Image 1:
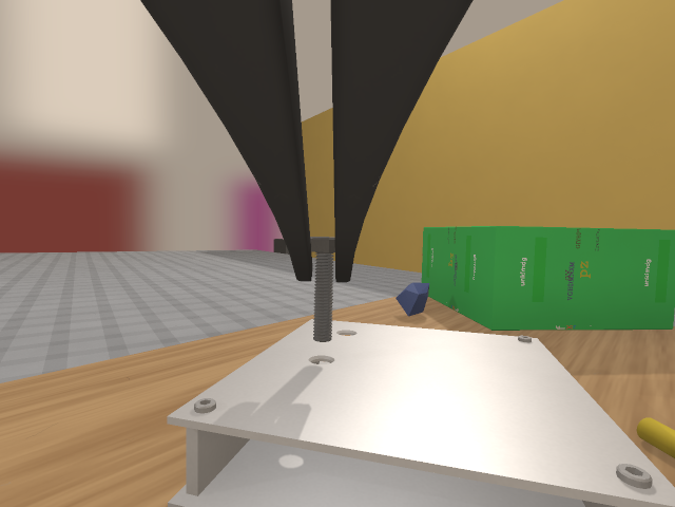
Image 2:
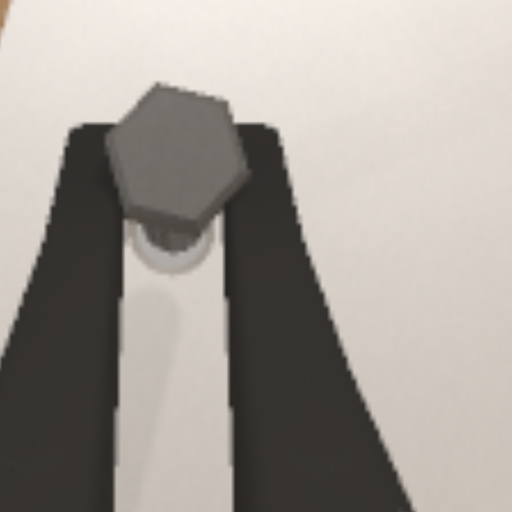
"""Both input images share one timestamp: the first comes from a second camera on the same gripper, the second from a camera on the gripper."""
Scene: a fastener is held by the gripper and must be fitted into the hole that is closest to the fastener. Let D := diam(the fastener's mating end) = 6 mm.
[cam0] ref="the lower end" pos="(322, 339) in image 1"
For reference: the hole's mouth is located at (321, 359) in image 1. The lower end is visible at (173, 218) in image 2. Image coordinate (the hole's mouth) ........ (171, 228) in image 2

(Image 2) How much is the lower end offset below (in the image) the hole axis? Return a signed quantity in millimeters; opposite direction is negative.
0
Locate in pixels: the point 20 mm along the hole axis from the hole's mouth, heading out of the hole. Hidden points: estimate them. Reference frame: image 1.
(322, 295)
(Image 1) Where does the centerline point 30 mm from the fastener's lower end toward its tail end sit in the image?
(325, 242)
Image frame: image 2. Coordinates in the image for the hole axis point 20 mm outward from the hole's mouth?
(171, 193)
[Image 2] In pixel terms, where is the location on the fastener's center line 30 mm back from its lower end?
(176, 157)
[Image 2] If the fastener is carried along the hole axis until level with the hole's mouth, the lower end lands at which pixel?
(173, 228)
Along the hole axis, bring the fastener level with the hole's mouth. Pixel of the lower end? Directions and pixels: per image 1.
(322, 359)
